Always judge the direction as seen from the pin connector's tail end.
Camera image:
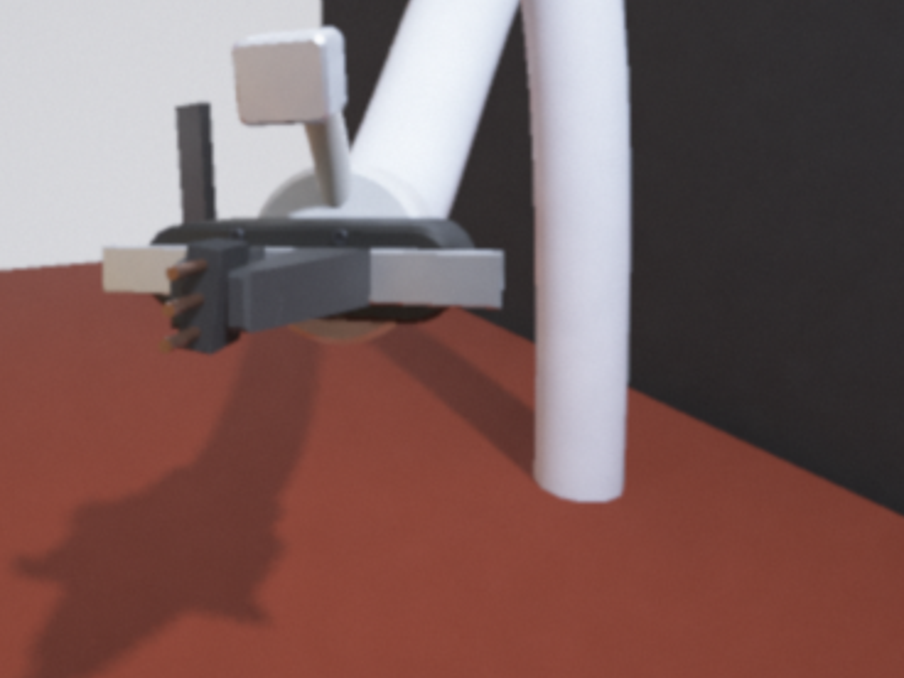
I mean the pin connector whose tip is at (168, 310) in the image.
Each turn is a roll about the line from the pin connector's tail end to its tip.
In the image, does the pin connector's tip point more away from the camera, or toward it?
Toward
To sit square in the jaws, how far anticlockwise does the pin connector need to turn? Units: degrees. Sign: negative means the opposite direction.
-7
